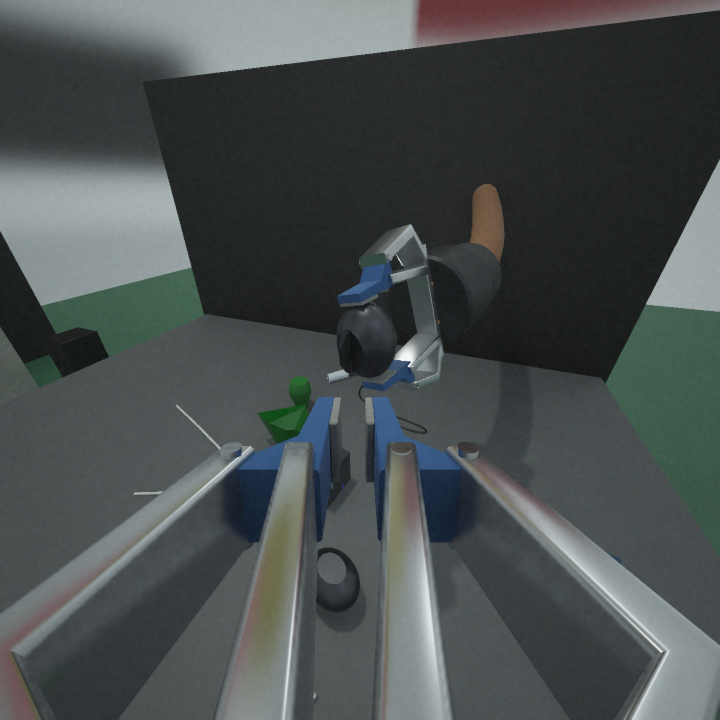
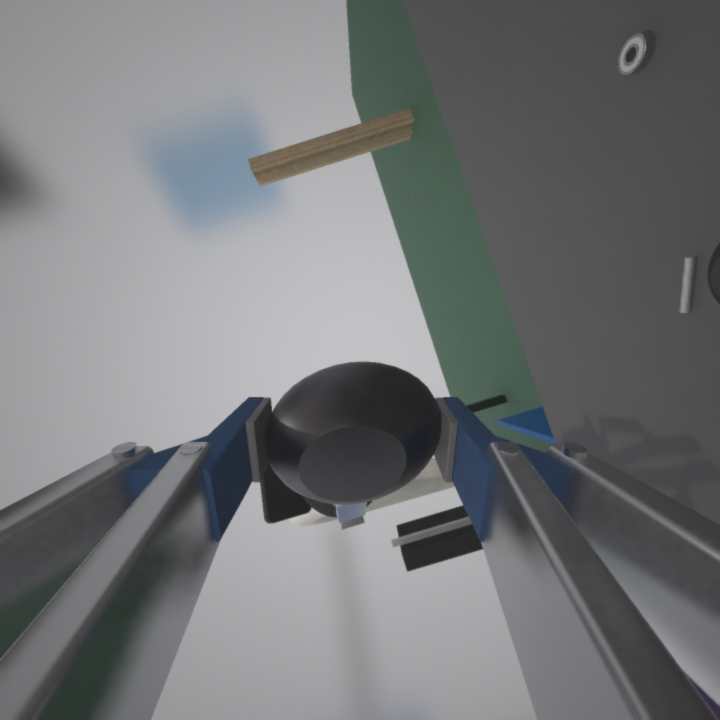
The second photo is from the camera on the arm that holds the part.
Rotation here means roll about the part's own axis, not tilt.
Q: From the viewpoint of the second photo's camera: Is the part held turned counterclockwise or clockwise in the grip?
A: counterclockwise
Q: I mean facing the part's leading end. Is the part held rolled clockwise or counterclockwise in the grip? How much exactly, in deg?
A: 15° clockwise
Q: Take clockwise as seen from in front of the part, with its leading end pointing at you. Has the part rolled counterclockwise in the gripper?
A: no
